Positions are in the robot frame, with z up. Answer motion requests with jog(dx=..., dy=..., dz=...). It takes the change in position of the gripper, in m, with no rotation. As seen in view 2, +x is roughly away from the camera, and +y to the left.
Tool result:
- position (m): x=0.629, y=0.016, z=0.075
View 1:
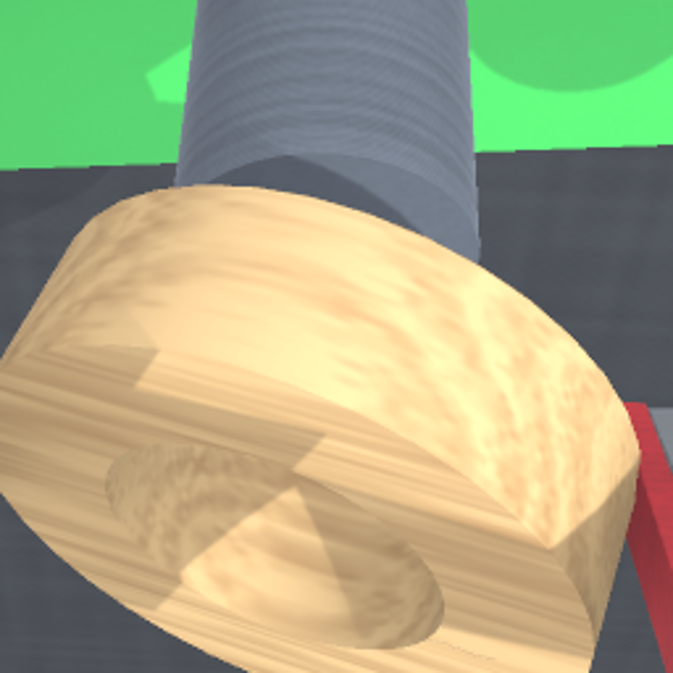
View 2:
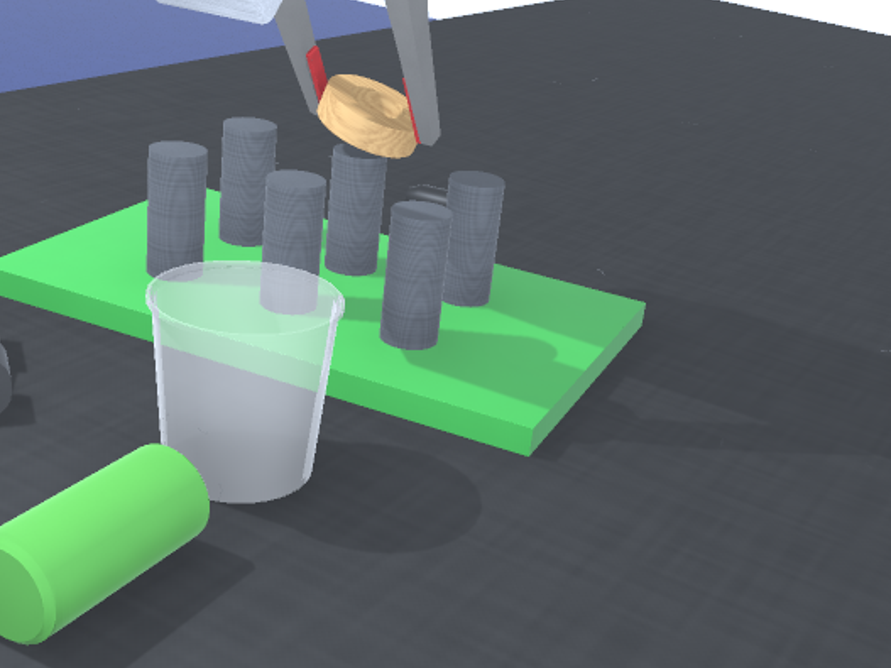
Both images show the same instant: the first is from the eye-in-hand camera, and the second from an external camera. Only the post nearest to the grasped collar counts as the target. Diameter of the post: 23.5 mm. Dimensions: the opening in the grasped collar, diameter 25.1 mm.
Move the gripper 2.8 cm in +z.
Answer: jog(dx=0.000, dy=0.000, dz=0.028)
